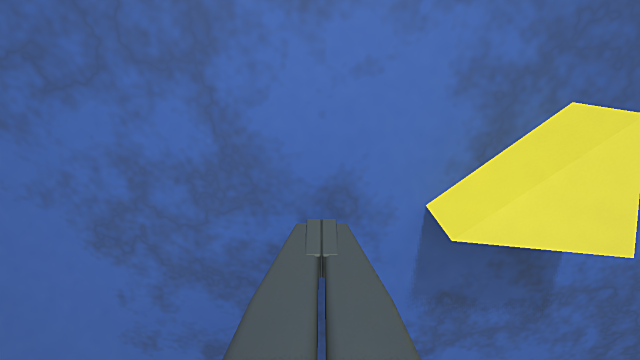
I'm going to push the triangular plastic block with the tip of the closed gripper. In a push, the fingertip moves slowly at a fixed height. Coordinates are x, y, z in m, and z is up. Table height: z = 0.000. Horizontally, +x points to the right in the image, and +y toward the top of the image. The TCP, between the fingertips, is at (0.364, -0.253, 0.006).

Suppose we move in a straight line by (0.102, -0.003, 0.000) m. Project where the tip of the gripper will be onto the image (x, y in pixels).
(601, 238)

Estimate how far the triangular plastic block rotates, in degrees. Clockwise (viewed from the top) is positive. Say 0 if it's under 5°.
0
